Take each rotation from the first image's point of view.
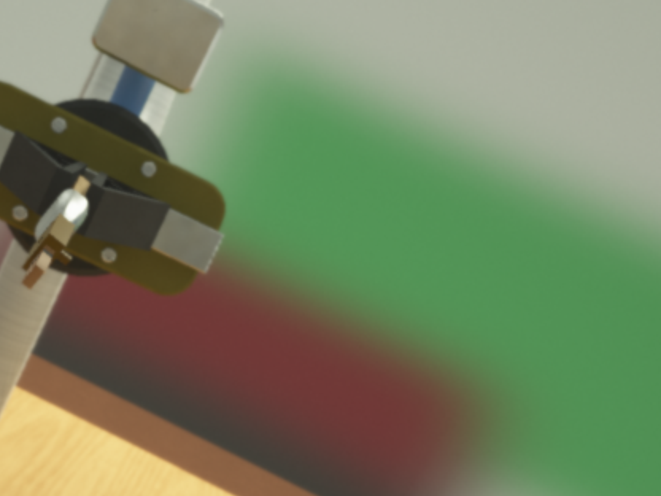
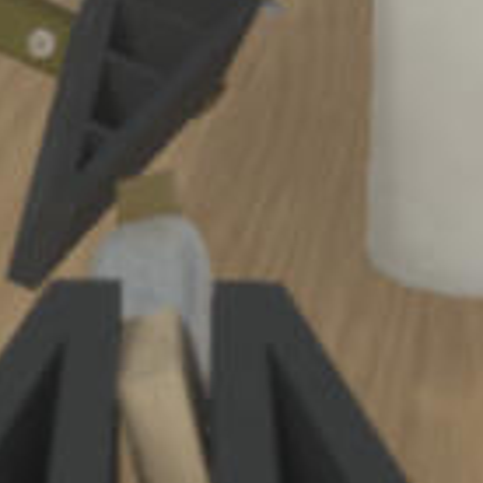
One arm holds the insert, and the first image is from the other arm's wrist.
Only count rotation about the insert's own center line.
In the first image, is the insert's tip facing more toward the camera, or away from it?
Toward

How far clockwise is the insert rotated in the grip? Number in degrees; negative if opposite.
+14

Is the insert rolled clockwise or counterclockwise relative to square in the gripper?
Clockwise
